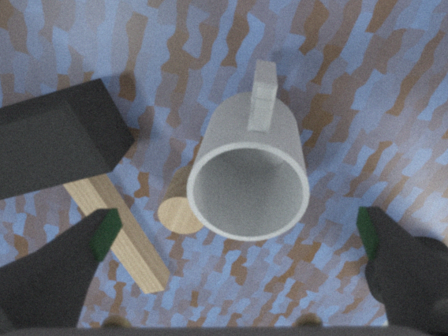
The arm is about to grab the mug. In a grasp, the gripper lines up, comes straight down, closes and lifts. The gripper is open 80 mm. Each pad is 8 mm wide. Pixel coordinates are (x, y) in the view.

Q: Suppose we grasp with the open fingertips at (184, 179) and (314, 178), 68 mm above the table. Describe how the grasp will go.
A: It's held firmly, and lifts cleanly.
